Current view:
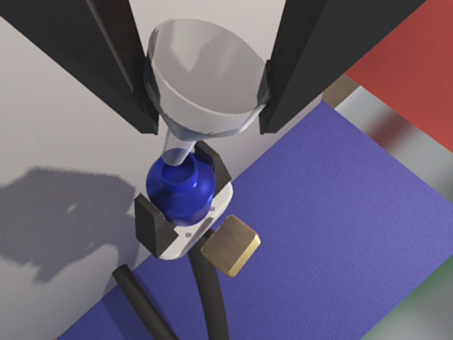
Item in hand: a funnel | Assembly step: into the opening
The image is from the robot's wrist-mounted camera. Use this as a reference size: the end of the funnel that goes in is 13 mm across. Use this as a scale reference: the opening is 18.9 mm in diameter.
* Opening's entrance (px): (176, 166)
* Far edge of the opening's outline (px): (172, 150)
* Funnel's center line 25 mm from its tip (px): (187, 124)
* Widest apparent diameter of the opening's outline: 36 px
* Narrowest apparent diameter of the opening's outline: 33 px
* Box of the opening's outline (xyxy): [159, 150, 194, 182]
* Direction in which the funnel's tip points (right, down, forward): [-0.38, 0.43, 0.82]
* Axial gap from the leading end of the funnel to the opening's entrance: 21.4 mm
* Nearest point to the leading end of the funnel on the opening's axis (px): (172, 150)
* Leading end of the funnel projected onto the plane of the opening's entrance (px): (176, 170)
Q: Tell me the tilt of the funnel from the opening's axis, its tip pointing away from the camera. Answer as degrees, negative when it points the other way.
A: -3
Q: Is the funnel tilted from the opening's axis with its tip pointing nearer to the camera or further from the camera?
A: Nearer
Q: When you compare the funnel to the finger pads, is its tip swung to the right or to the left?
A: Left
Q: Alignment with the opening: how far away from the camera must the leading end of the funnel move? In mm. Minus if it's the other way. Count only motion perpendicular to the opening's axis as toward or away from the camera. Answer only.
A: 2.5
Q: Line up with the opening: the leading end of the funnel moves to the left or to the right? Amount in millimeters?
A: 0.7 mm right
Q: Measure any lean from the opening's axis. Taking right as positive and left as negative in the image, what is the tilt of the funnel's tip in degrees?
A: -19°
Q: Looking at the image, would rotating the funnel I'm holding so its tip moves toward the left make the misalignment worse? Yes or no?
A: Yes
